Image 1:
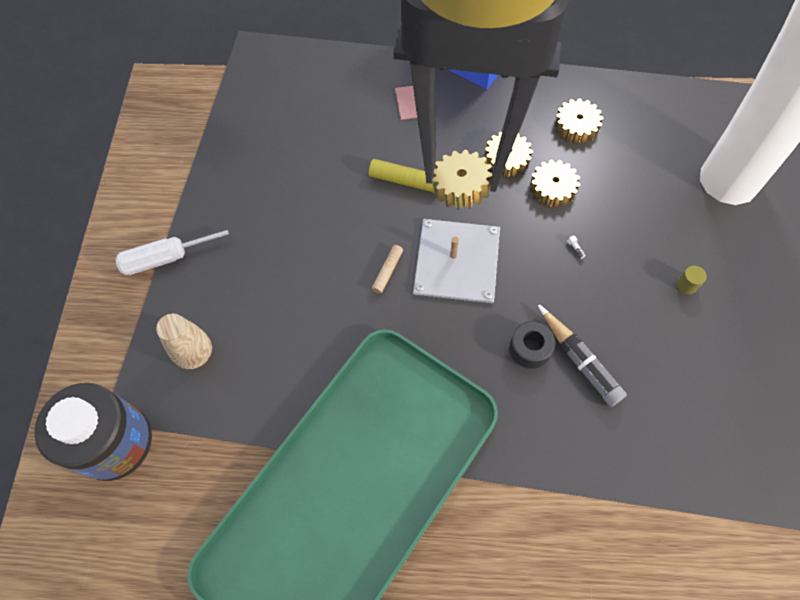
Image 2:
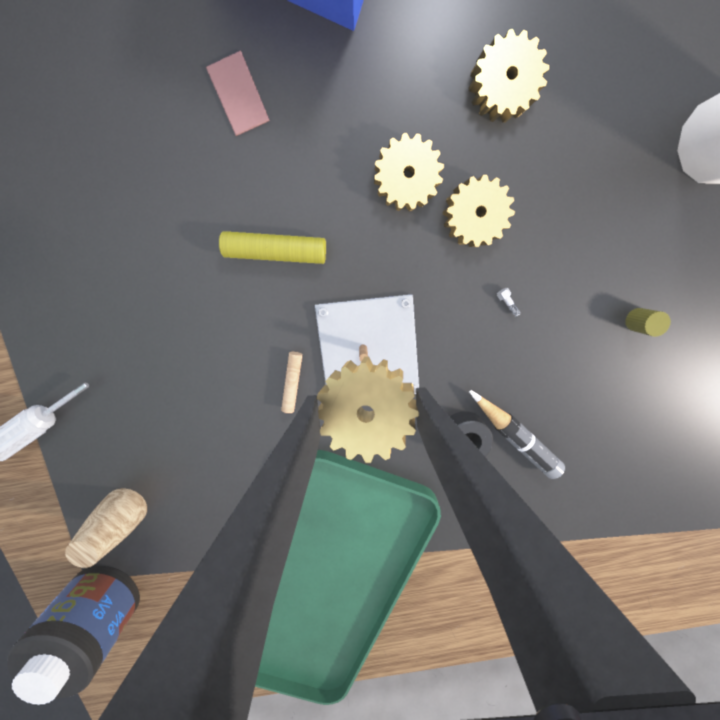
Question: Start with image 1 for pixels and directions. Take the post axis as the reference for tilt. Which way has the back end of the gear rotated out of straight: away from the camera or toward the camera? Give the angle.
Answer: Away from the camera, 5°
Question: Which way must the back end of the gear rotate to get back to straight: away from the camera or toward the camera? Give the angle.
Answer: Toward the camera, 5°
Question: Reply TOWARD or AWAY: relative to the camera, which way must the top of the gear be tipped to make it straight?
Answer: TOWARD
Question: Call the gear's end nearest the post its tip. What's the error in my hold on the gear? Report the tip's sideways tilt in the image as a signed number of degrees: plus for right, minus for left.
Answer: 7°
